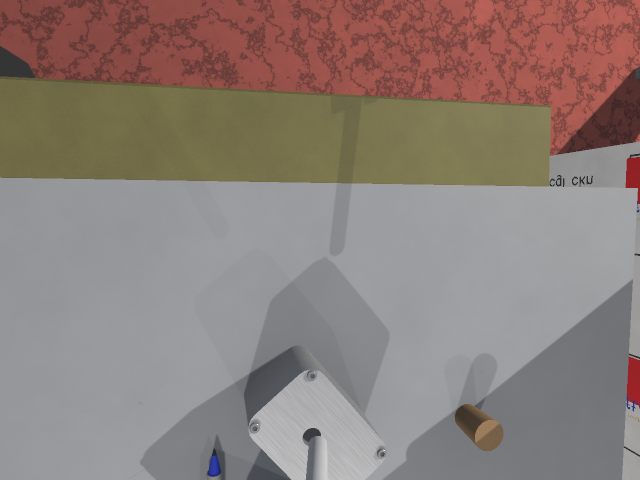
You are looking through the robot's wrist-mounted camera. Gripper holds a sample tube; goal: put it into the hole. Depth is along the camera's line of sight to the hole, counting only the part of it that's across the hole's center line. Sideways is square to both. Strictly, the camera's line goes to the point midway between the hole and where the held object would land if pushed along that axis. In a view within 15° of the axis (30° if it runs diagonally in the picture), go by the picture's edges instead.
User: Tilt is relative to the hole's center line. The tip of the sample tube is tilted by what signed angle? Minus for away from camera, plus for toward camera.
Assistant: -9.8°
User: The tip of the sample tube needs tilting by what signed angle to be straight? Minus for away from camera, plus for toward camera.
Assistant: +9.8°
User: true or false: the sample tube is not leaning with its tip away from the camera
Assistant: false
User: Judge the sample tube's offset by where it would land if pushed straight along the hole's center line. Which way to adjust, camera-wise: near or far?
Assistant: Far.
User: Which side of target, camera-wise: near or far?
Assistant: Near.
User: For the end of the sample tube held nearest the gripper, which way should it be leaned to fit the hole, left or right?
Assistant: right
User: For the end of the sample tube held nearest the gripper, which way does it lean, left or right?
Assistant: left
